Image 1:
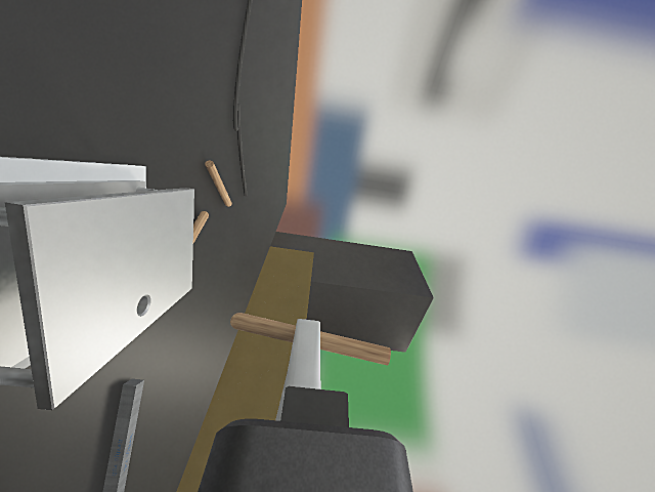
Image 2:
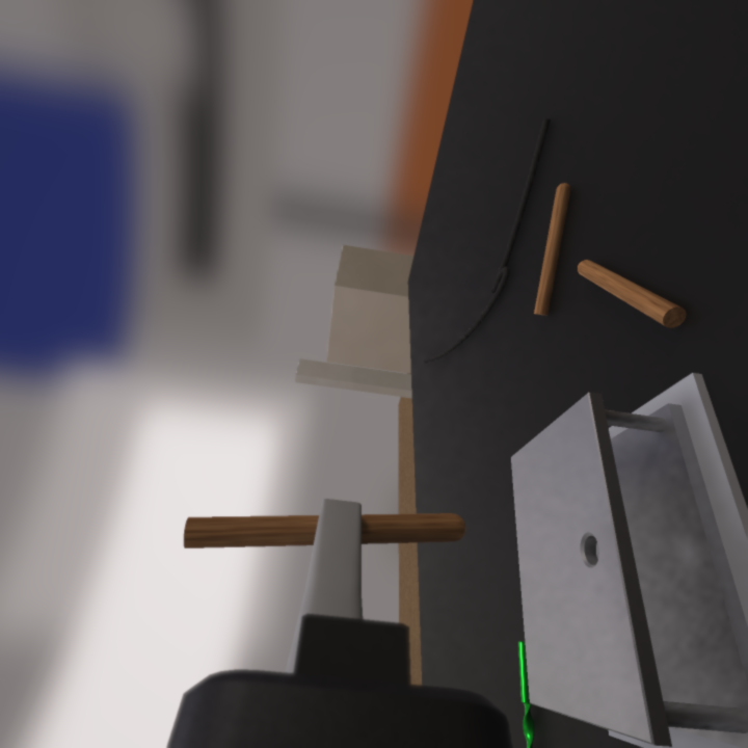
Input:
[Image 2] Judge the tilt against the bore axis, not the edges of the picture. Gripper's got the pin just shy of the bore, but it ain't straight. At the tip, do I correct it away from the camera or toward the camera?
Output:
Toward
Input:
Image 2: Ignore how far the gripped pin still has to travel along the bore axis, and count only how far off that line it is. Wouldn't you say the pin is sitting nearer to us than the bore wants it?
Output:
Yes
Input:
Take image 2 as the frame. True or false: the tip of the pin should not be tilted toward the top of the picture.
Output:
True
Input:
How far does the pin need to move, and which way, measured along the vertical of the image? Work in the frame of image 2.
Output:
2.3 mm toward the bottom
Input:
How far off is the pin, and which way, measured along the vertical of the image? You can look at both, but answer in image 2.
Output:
2.3 mm toward the top
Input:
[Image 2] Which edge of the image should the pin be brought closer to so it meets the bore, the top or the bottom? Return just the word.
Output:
bottom
